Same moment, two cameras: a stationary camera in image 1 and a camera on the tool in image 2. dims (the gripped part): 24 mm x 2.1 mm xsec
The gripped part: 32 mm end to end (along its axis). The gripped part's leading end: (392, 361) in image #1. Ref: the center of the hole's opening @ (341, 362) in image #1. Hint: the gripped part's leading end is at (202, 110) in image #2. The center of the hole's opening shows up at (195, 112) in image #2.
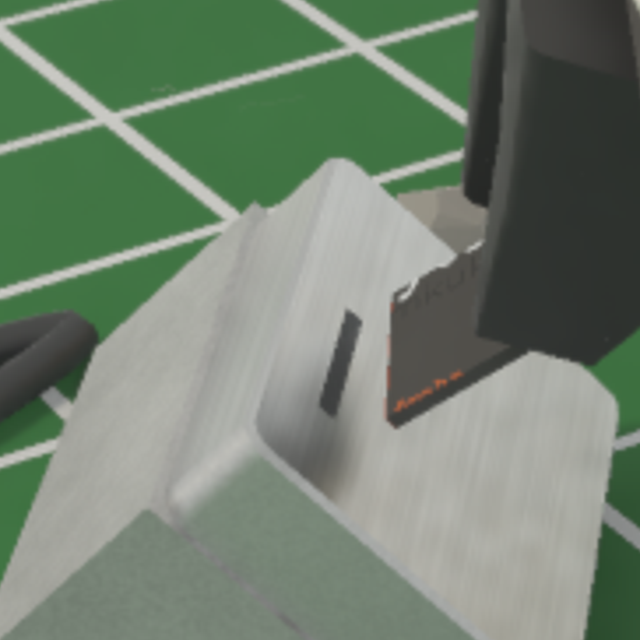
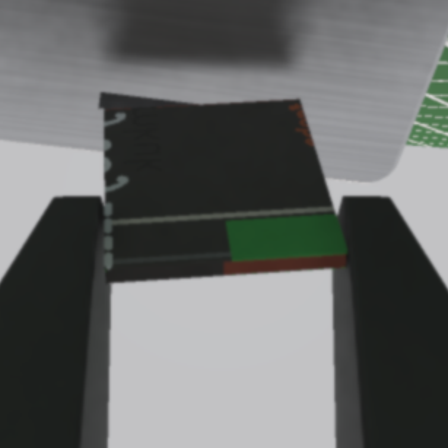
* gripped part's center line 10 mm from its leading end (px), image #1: (459, 322)
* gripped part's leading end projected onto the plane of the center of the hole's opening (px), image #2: (201, 86)
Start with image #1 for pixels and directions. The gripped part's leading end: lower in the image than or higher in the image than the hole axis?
lower
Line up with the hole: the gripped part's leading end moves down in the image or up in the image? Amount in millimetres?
4.0 mm up
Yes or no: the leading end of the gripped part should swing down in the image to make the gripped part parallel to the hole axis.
yes
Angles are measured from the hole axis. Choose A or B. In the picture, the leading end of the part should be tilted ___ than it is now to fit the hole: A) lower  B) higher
A
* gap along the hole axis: 4.7 mm
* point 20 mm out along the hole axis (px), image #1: (455, 260)
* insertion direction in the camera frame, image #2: [-0.03, -0.70, 0.72]
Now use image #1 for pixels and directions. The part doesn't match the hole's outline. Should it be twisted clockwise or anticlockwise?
clockwise
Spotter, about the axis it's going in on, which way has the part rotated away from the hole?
Counterclockwise
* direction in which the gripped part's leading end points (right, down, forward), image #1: [-0.83, 0.49, 0.29]
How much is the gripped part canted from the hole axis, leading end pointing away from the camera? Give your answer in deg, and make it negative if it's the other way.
-1
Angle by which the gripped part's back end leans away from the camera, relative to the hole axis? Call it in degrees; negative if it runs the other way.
1
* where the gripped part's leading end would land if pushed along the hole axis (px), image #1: (365, 384)
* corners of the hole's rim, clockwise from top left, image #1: (346, 307), (363, 321), (335, 420), (317, 405)
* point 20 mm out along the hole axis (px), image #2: (198, 222)
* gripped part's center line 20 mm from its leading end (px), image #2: (216, 201)
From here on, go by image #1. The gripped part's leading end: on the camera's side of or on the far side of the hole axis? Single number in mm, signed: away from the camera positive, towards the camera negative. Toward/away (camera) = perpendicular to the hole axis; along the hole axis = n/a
1.0
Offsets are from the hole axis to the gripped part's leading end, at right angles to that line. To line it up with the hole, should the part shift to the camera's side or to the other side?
the camera's side
